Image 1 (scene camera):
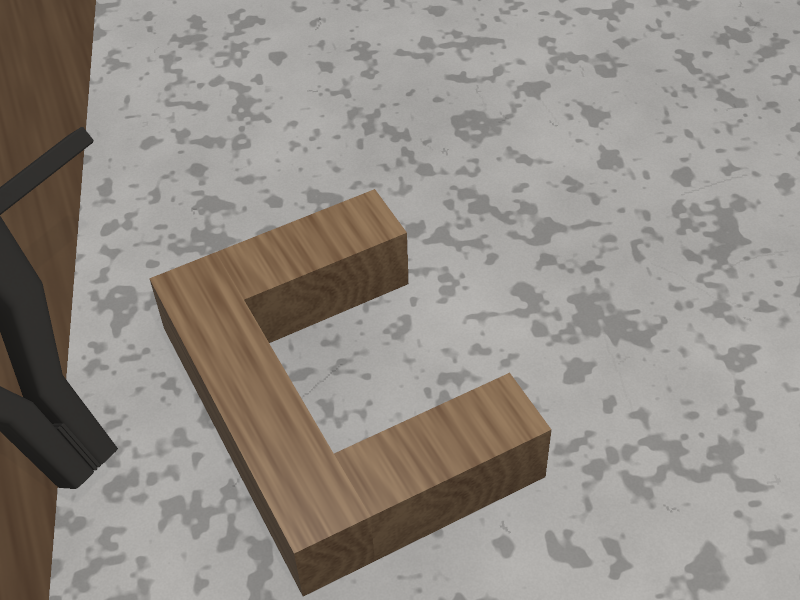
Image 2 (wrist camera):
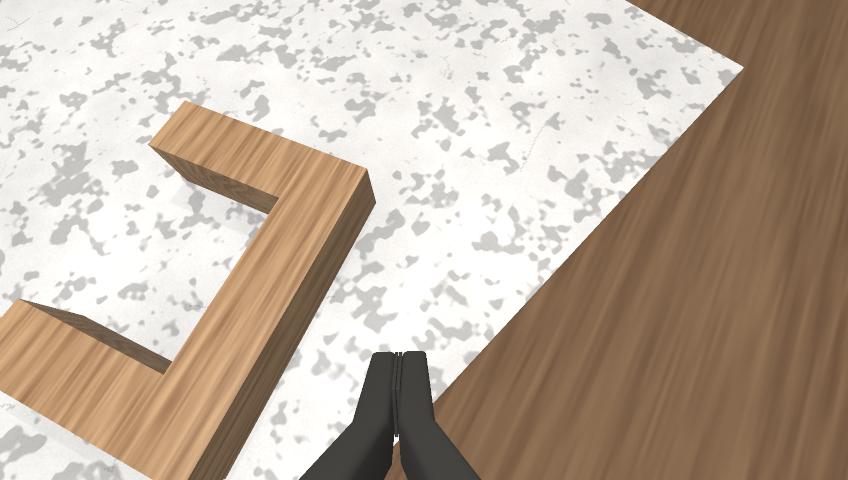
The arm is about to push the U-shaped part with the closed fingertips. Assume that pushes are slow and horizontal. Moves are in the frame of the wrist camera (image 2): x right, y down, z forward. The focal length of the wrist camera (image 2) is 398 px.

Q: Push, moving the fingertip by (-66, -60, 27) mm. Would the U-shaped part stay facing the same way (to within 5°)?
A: No

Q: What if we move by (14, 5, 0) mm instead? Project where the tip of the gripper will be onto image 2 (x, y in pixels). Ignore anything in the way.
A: (441, 390)

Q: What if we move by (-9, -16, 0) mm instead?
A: (372, 327)

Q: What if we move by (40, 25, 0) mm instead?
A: (521, 449)

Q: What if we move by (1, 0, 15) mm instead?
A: (405, 361)
